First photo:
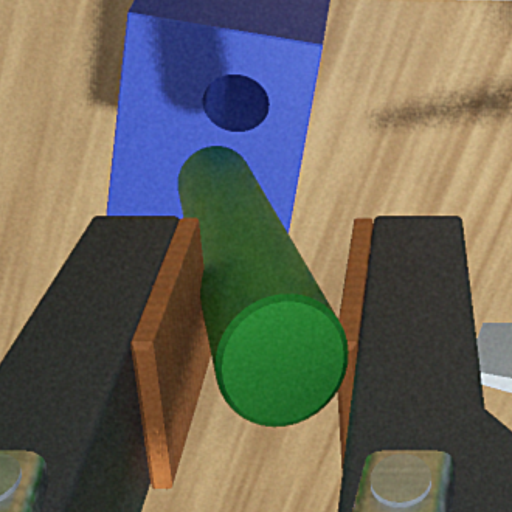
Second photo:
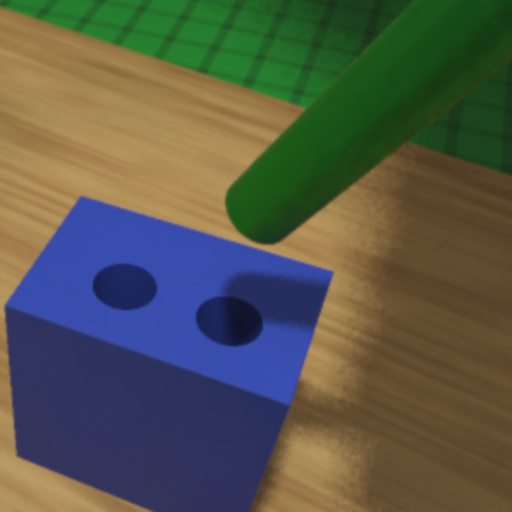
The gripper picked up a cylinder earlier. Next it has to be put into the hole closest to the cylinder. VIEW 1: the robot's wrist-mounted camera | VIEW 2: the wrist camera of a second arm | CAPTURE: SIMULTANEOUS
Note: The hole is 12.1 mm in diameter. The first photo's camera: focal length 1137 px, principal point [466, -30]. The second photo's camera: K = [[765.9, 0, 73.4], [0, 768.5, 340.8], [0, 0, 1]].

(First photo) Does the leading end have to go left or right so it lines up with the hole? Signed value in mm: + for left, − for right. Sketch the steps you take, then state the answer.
Leading end at [214, 181], hole at [236, 103]
Gap along the axis ≈ 25.2 mm
Pushed straight in, it lands at [236, 103]
Its miss has a component of 0.6 px right
Scale that way ≈ 5.55 px/mm
Offset = 0.6 / 5.55 = 0.1 mm
So: 0.1

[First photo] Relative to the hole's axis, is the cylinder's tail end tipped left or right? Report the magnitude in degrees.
7° right

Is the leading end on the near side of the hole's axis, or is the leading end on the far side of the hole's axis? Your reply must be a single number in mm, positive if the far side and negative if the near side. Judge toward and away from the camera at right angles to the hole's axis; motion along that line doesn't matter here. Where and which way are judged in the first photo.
0.0

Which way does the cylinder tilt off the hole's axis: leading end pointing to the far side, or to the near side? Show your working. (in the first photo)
Leading end at [214, 181]
50 mm back along its center line: [243, 256]
If it were straight, that would be at [148, 412]
The difference has a component of 142.5 px to the near side
At about 6.58 px/mm, that's 142.5 / 6.58 = 21.7 mm
Its tail end leans asin(21.7 / 50) = 26° that way, so its leading end points to the far side
So: far side
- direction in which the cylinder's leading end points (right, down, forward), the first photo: [-0.28, 0.00, 0.96]
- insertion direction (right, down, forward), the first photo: [-0.04, -0.39, 0.92]
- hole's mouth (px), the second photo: [229, 320]
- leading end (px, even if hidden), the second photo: [256, 212]
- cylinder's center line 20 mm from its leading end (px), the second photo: [338, 139]
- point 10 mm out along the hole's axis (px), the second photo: [239, 281]
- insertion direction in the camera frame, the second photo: [-0.01, 0.65, 0.76]
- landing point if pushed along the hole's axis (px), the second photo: [229, 320]
